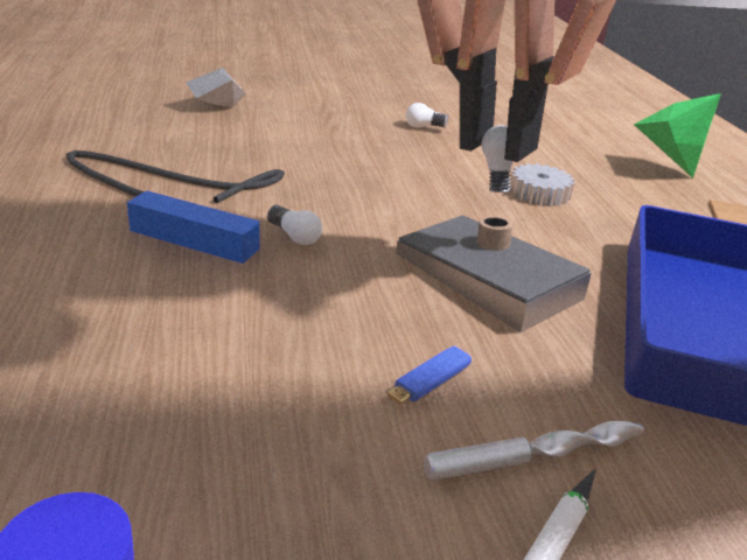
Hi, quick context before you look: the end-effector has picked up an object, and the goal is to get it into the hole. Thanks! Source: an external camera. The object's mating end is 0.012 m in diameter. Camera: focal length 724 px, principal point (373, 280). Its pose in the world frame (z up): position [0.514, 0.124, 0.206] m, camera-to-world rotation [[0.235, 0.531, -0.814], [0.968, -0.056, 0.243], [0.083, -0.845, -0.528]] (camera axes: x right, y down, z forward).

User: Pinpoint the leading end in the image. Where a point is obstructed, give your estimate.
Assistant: (499, 190)

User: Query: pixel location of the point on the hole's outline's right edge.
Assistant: (508, 223)

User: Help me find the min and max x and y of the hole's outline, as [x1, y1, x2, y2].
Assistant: [483, 217, 508, 227]

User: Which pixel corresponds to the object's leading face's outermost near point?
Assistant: (499, 192)

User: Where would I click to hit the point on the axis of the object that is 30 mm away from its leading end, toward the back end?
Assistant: (500, 134)

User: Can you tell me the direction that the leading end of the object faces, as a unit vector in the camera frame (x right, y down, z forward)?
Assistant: [0.03, 0.95, 0.30]

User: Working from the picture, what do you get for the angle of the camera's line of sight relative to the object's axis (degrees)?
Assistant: 79°

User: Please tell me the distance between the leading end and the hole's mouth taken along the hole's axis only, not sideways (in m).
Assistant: 0.0187 m

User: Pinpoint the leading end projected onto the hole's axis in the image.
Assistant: (499, 190)

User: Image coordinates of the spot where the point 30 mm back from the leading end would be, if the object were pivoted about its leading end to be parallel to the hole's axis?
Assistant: (505, 136)

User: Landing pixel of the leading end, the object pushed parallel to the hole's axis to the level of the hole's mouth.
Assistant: (495, 222)

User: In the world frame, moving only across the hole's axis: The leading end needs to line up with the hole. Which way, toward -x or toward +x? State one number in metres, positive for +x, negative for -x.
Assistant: 0.0000

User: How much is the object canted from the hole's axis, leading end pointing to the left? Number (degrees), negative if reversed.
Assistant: -5

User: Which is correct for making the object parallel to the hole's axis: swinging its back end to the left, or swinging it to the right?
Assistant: Right

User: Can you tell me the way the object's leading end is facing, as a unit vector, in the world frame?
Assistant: [0.27, 0.05, -0.96]

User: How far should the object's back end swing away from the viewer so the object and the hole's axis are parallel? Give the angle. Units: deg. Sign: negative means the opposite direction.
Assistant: -10

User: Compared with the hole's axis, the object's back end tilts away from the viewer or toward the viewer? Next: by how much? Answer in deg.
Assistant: Away, 10°

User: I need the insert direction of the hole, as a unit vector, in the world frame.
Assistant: [0.08, 0.04, -1.00]

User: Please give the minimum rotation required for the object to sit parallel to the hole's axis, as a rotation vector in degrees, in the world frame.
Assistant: [-1, 11, 0]
